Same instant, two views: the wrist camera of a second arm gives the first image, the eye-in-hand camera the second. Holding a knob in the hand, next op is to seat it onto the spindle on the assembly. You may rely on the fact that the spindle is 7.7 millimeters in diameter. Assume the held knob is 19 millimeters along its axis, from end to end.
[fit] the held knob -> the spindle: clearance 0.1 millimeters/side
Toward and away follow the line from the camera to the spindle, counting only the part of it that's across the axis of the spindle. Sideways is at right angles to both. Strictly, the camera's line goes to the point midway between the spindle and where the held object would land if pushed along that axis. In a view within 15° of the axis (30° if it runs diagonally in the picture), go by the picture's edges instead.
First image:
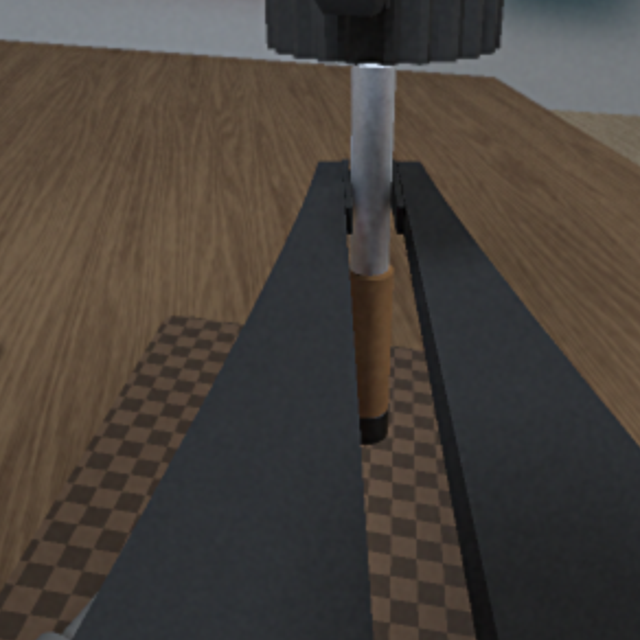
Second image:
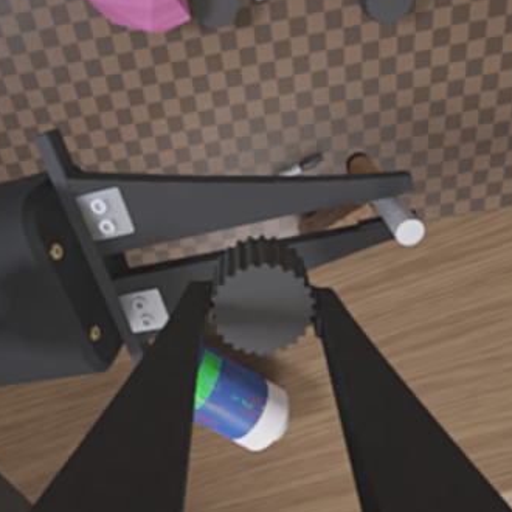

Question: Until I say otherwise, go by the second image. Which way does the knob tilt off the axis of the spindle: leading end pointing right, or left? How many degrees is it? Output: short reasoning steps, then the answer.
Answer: Leading end at (259, 278)
10 mm back along its center line: (261, 294)
If it were straight, that would be at (261, 294)
The difference has a component of 0.2 px right
At about 3.67 px/mm, that's 0.2 / 3.67 = 0.1 mm
Its rear end leans asin(0.1 / 10) = 1° that way, so its leading end points left
Answer: Left, 1°
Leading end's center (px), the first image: (381, 43)
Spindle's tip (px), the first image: (374, 63)
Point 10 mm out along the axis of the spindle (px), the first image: (375, 5)
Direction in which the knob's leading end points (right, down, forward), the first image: [0.01, 0.94, 0.34]
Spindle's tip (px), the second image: (410, 232)
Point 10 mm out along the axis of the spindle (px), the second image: (420, 245)
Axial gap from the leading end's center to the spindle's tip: 11.2 mm
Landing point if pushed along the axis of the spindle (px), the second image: (258, 262)
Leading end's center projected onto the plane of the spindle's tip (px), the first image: (379, 136)
